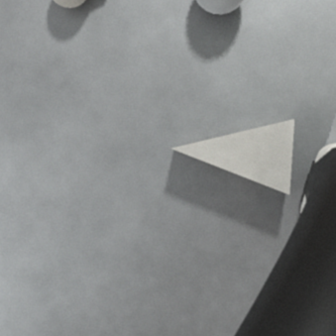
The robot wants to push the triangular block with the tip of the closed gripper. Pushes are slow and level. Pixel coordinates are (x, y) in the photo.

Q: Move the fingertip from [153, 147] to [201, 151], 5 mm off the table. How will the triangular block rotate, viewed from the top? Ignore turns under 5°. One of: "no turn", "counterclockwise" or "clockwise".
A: no turn
